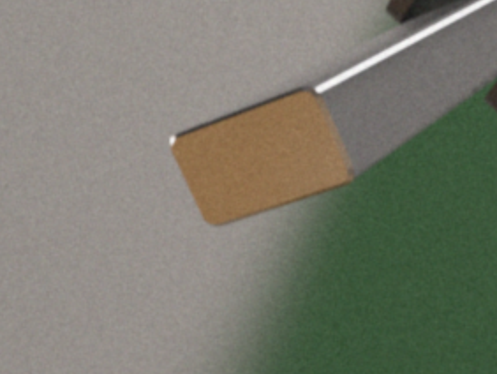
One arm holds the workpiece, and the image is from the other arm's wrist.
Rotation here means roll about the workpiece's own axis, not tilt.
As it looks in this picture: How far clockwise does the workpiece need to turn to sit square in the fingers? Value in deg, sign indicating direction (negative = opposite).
-28
